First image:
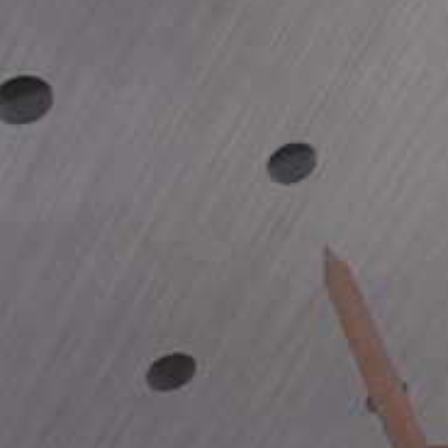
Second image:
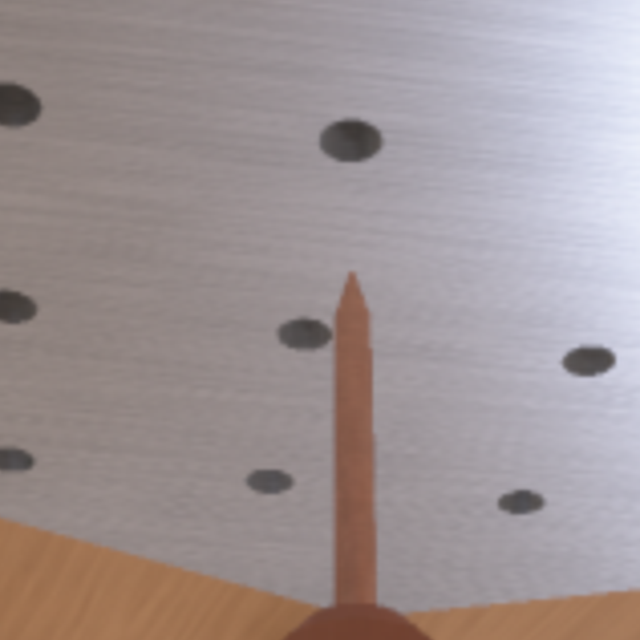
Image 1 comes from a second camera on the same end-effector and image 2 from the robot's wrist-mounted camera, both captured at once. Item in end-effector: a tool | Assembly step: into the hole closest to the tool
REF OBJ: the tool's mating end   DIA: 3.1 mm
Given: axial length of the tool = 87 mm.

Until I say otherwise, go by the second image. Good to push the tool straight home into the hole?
Yes. It's lined up and straight, so guide it straight in.
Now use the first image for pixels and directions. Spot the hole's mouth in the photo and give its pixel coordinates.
(291, 163)
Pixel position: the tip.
(325, 248)
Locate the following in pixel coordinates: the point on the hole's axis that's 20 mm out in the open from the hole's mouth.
(339, 277)
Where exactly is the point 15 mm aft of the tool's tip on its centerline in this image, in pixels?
(367, 347)
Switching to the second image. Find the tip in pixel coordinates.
(352, 272)
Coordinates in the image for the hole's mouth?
(350, 141)
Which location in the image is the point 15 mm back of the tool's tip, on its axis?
(353, 426)
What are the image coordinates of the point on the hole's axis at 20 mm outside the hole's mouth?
(351, 318)
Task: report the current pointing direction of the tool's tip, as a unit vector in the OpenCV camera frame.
[0.00, -0.69, 0.73]
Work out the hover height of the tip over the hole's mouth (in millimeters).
15
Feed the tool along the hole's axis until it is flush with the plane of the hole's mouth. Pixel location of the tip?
(351, 140)
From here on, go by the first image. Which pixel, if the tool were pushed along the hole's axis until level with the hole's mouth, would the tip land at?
(290, 163)
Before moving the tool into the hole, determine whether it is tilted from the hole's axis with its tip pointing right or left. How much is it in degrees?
0°
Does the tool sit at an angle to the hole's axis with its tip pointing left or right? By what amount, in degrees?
0°
